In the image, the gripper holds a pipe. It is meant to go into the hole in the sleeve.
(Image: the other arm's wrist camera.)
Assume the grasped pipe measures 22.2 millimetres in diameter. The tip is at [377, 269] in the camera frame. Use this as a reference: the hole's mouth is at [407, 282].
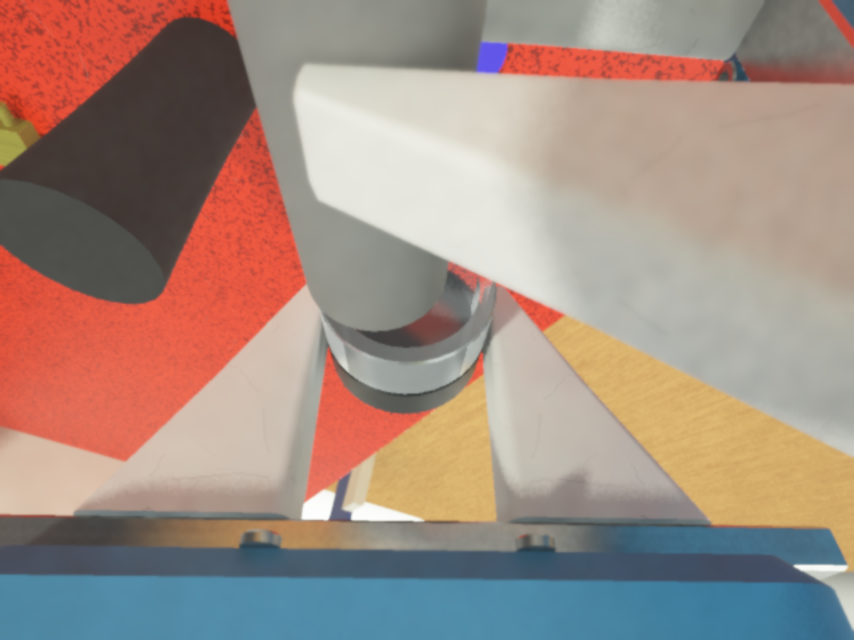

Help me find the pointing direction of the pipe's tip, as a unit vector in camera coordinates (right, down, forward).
[-0.05, 0.49, 0.87]
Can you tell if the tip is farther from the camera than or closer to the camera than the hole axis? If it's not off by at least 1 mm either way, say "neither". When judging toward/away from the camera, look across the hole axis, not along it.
closer
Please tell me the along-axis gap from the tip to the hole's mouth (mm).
7.0 mm
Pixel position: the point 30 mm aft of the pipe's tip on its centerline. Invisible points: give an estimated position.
[367, 108]
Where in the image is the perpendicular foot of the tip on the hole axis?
[408, 258]
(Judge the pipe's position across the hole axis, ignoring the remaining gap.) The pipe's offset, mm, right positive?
-5.0 mm
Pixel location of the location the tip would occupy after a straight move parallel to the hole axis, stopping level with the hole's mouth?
[378, 293]
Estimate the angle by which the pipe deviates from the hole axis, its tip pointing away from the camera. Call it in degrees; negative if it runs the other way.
1
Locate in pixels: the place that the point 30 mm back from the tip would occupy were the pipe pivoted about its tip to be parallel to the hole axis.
[367, 104]
